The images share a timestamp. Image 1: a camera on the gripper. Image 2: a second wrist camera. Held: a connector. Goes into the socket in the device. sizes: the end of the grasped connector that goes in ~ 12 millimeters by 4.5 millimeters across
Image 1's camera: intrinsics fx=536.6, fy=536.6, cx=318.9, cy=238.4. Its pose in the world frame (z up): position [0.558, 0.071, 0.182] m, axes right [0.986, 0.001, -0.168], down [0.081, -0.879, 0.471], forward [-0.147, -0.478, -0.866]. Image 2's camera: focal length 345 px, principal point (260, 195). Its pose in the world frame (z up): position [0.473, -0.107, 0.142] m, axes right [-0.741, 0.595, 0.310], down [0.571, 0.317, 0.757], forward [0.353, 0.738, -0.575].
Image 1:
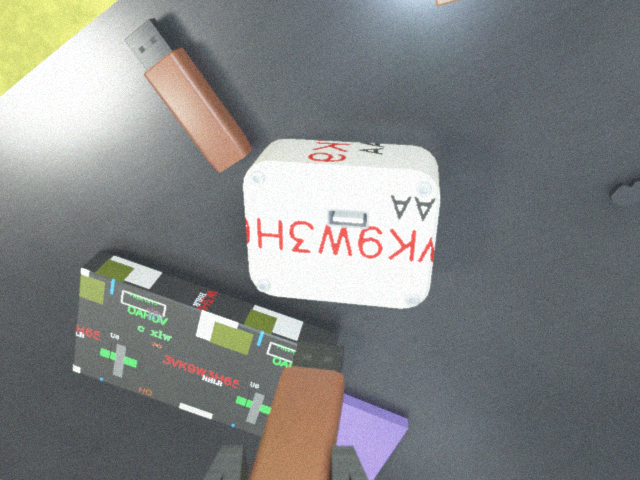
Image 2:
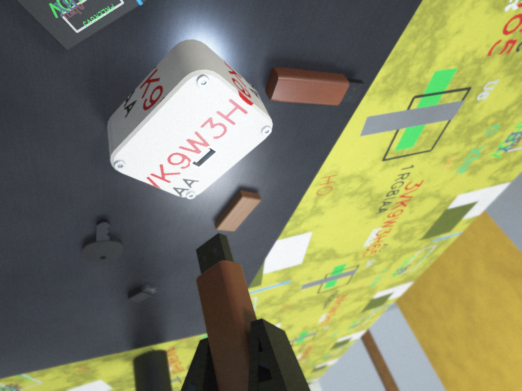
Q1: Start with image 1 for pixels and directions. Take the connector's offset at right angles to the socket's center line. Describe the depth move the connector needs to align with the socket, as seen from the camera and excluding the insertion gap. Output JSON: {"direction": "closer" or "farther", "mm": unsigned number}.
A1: {"direction": "closer", "mm": 11.9}
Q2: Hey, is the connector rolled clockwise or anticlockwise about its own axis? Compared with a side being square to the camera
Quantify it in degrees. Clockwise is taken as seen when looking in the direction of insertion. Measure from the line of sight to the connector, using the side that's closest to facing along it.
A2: 10.1° anticlockwise
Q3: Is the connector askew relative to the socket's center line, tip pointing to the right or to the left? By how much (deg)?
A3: 0.7° left
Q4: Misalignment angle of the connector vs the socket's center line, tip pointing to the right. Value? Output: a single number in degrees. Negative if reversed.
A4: -0.7
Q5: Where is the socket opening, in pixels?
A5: (347, 218)
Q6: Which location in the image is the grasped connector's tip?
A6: (321, 349)
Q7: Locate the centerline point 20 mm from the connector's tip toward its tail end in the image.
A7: (307, 409)
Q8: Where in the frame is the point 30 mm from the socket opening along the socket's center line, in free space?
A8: (334, 265)
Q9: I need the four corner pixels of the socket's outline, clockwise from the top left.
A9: (328, 210), (367, 213), (366, 227), (328, 224)
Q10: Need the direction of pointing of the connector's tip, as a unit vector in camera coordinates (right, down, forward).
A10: [0.16, -0.48, 0.86]
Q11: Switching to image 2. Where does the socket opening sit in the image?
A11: (204, 157)
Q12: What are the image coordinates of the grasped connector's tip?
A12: (210, 242)
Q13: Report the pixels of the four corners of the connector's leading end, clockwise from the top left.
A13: (195, 249), (218, 232), (226, 235), (204, 251)
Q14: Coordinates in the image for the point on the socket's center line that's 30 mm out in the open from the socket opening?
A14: (219, 206)
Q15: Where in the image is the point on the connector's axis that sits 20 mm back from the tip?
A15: (223, 292)
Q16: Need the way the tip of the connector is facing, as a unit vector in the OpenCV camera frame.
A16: [-0.29, -0.76, 0.58]
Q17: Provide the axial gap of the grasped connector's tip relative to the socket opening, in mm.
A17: 51.9
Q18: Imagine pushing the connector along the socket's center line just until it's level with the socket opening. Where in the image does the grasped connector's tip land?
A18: (184, 146)
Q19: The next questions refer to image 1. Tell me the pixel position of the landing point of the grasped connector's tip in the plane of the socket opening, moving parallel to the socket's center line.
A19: (346, 250)
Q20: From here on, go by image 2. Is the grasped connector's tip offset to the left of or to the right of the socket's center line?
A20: Left
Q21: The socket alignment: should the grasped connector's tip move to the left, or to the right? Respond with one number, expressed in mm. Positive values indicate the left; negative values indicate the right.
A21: -7.0
